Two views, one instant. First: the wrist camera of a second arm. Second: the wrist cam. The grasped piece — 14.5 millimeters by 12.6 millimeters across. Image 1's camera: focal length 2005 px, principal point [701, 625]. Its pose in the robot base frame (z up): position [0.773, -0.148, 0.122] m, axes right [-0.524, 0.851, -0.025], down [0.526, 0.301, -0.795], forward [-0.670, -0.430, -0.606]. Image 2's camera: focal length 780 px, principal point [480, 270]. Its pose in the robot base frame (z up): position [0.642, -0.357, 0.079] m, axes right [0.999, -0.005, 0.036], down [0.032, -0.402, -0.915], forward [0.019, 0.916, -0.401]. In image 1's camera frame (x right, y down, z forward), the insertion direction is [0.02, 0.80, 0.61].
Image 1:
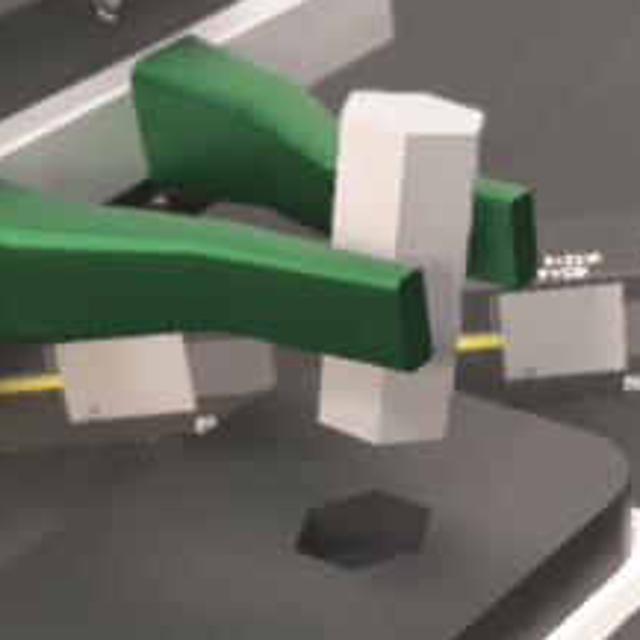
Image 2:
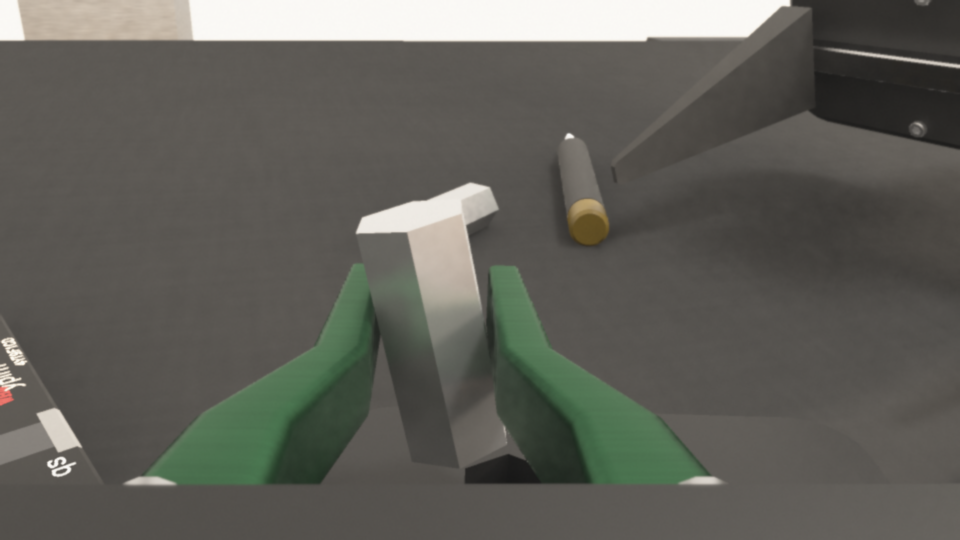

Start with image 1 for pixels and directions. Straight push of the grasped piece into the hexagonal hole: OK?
No. Swing the grasped piece's upper end 12.1° to the left and 5.8° nearer to the camera, pivoting on its leading end. Roll it 2.4° clockwise, as seen from its upper end. Move the grasped piece 3.8 mm to the left and 6.6 mm nearer to the camera. Then guide it straight in.
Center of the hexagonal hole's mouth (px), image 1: [363, 529]
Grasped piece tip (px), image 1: [385, 415]
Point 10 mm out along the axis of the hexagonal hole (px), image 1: [351, 446]
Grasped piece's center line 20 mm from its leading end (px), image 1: [403, 228]
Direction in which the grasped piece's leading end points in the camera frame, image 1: [-0.16, 0.86, 0.48]
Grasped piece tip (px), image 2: [459, 438]
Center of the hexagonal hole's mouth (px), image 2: [510, 486]
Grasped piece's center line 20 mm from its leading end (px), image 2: [428, 301]
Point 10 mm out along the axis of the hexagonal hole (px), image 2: [514, 426]
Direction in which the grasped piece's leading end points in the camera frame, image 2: [0.18, 0.93, 0.32]
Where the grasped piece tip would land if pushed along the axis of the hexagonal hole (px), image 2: [457, 493]
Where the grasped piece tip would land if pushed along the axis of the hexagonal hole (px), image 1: [396, 489]
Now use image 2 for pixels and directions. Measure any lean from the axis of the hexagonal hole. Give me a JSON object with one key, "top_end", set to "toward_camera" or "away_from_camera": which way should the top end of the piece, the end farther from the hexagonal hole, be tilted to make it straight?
{"top_end": "toward_camera"}
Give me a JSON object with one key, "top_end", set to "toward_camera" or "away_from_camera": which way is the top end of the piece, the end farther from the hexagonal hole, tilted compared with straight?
{"top_end": "away_from_camera"}
